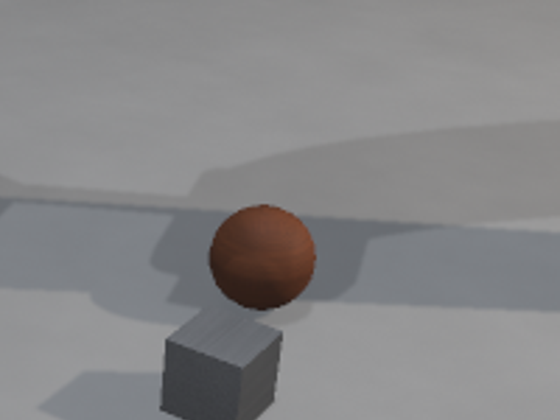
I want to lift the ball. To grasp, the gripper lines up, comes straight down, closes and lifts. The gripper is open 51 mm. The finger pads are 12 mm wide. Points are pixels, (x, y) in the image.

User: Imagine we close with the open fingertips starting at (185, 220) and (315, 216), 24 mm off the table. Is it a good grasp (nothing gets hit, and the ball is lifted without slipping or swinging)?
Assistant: No
